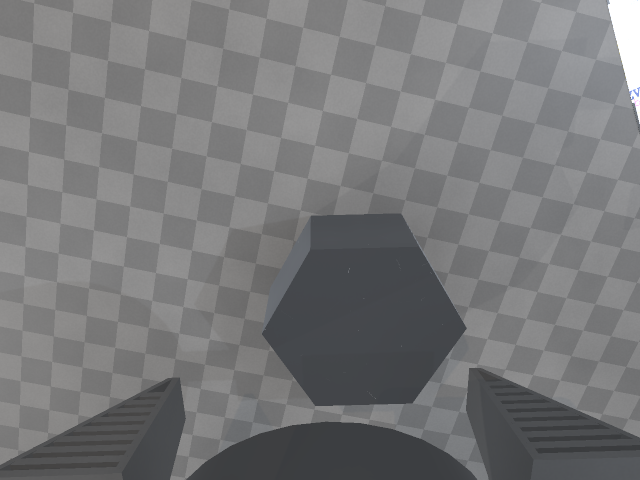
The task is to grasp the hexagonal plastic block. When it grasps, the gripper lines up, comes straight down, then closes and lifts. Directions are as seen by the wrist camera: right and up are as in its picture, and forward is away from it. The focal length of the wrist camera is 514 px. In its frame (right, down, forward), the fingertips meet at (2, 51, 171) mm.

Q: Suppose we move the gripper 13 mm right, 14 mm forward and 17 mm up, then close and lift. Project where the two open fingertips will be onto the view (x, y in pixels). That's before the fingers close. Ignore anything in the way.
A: (228, 339) and (491, 331)

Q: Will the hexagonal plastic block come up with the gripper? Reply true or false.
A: true

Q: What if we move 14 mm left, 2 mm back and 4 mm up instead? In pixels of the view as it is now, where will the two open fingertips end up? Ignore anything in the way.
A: (137, 387) and (425, 377)
